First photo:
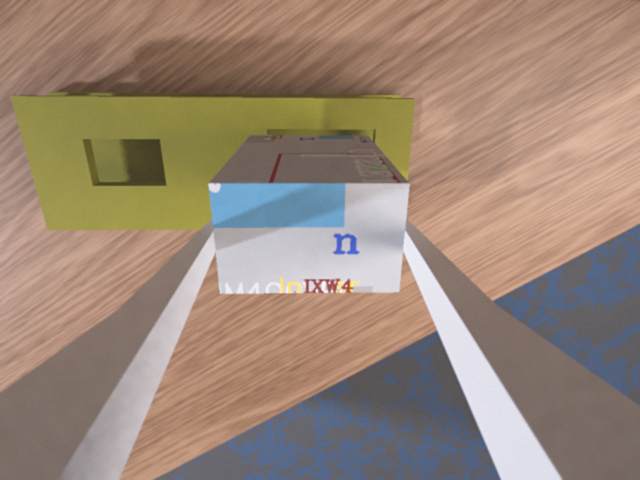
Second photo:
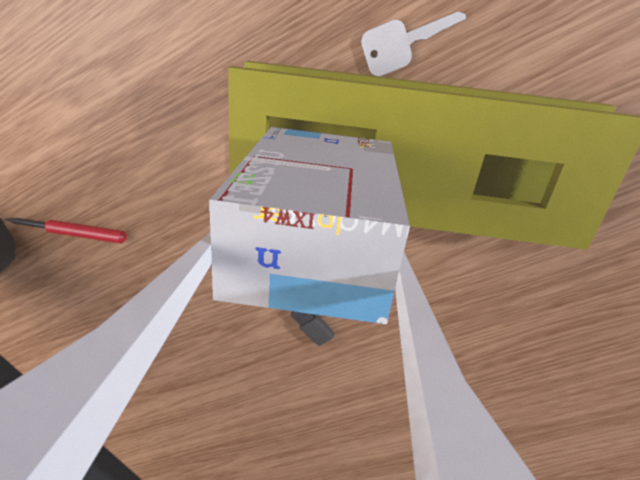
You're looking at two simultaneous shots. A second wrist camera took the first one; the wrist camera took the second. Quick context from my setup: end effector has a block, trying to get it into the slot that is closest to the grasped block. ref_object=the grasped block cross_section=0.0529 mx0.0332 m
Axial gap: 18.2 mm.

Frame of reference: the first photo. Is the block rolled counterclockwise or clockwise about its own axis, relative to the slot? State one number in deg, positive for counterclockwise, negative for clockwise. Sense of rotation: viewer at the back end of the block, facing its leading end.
0
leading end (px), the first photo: (309, 171)
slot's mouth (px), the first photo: (321, 163)
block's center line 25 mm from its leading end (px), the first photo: (309, 186)
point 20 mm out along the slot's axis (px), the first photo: (322, 173)
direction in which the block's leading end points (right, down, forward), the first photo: [-0.02, -0.39, 0.92]
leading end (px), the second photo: (326, 170)
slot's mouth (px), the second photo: (317, 156)
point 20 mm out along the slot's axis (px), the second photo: (313, 169)
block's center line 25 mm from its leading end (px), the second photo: (321, 191)
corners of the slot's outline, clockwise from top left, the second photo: (266, 115), (377, 129), (366, 195), (263, 181)
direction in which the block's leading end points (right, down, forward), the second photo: [0.09, -0.48, 0.87]
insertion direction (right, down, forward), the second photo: [0.09, -0.48, 0.87]
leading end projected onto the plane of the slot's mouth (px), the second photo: (329, 158)
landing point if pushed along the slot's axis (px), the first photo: (309, 163)
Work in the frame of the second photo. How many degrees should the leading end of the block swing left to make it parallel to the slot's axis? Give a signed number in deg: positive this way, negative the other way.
0
